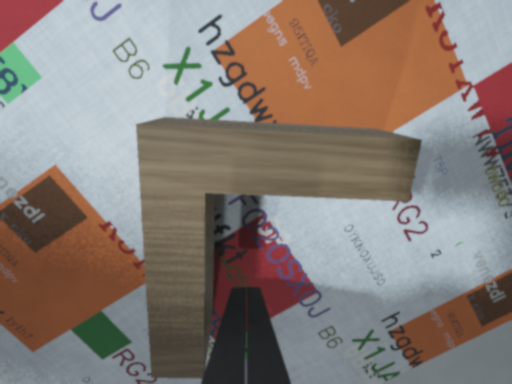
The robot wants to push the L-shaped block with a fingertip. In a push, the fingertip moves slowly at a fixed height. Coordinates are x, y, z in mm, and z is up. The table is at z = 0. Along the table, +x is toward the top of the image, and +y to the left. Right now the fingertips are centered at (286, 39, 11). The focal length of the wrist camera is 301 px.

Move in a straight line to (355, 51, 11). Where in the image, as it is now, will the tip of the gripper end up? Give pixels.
(211, 126)

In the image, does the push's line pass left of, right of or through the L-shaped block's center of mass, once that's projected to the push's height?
Through it

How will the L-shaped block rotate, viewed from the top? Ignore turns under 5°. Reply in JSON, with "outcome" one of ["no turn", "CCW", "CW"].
{"outcome": "no turn"}

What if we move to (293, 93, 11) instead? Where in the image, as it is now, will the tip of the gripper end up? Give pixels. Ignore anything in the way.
(115, 280)

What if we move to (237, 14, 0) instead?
(296, 359)
